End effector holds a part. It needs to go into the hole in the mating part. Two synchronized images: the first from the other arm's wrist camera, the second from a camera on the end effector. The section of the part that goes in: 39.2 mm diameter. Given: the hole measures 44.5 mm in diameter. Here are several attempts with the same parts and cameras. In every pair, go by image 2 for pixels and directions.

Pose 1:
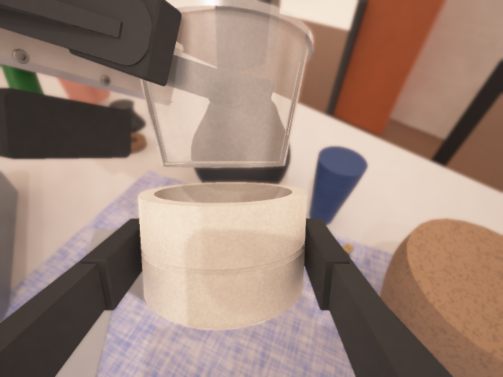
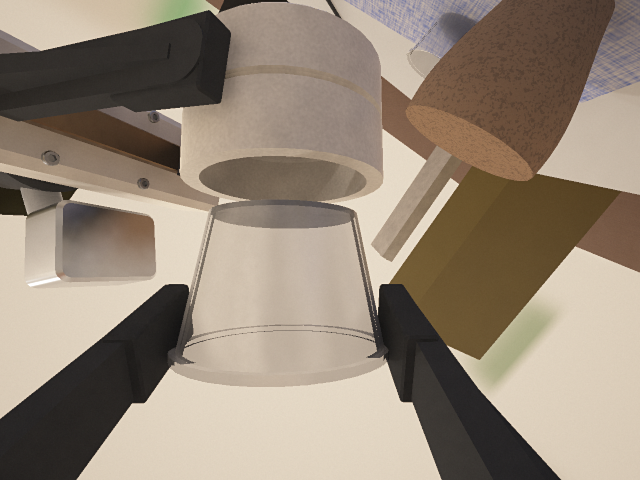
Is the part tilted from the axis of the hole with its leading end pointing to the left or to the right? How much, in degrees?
0°
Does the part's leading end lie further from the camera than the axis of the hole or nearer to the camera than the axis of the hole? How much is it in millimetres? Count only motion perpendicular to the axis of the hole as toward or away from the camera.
0 mm
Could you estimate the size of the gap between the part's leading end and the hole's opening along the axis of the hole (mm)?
8 mm

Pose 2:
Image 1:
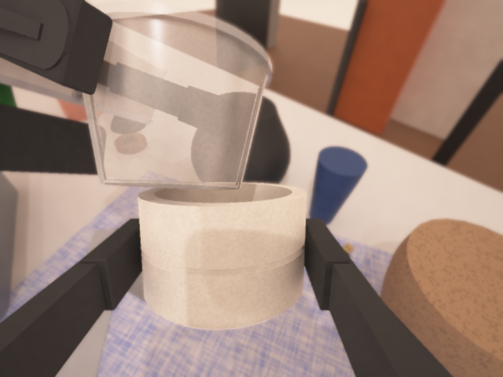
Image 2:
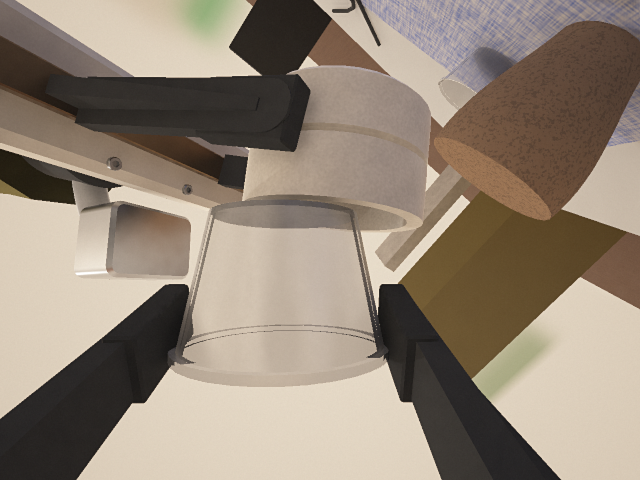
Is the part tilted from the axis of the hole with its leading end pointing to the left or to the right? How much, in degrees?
Left, 6°
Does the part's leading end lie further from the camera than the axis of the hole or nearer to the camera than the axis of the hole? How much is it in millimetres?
Nearer, 9 mm
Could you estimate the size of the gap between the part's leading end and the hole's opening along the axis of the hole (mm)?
3 mm

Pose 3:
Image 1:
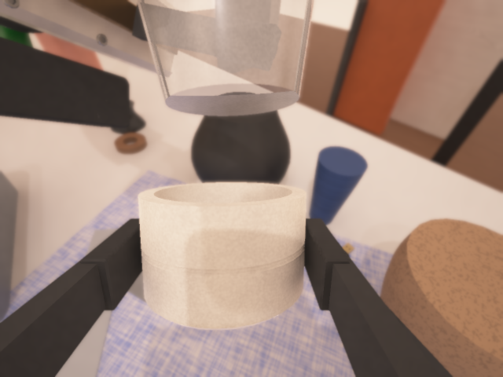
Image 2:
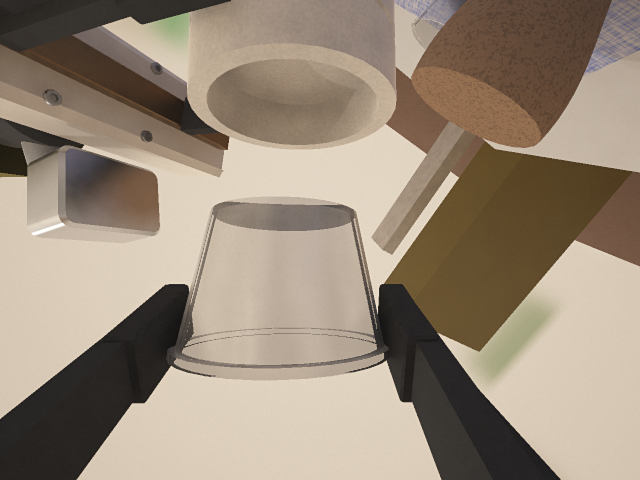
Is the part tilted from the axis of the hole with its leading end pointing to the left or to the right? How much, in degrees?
0°
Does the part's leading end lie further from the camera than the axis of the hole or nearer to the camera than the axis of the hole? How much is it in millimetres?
Further, 5 mm
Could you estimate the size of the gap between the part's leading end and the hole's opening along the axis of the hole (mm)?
27 mm

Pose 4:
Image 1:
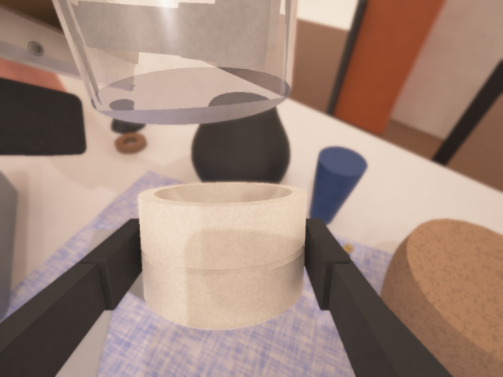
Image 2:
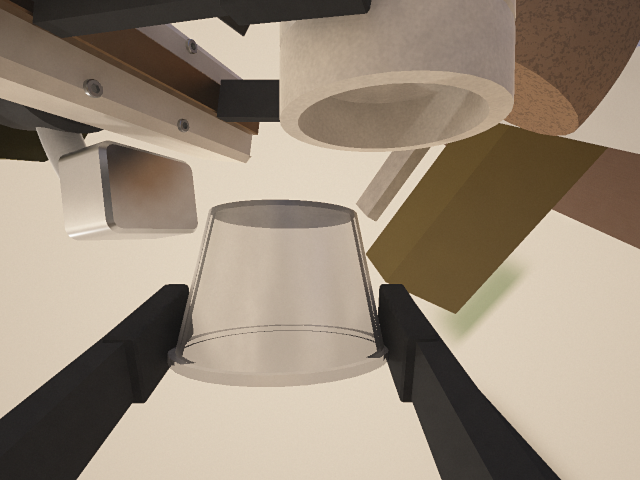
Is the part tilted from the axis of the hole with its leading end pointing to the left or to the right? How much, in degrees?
Left, 1°
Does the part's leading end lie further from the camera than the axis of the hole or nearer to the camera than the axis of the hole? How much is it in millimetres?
Further, 6 mm
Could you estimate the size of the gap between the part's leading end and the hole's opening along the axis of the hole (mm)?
22 mm

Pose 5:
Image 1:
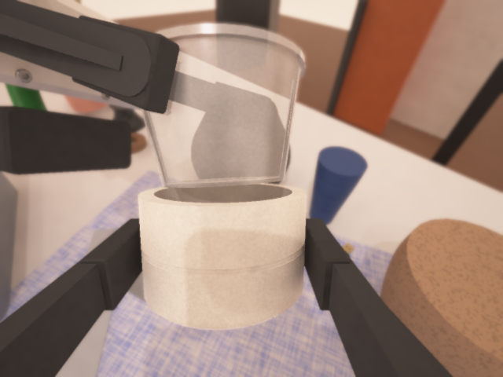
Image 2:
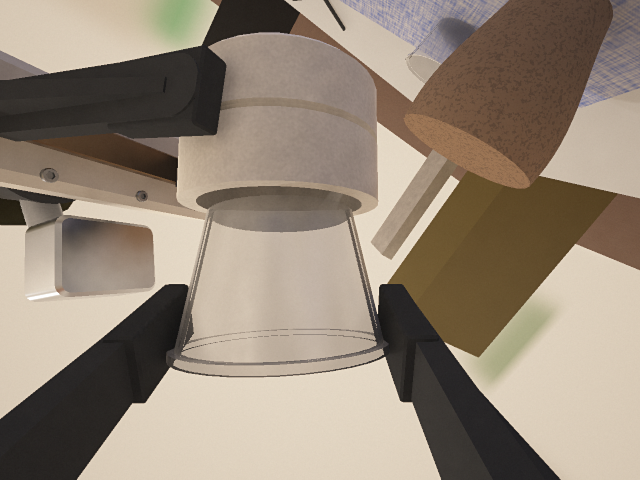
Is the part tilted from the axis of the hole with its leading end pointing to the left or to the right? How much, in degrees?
Left, 1°
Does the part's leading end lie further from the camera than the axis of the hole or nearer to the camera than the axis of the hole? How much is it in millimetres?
0 mm
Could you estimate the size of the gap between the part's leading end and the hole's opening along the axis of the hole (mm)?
3 mm
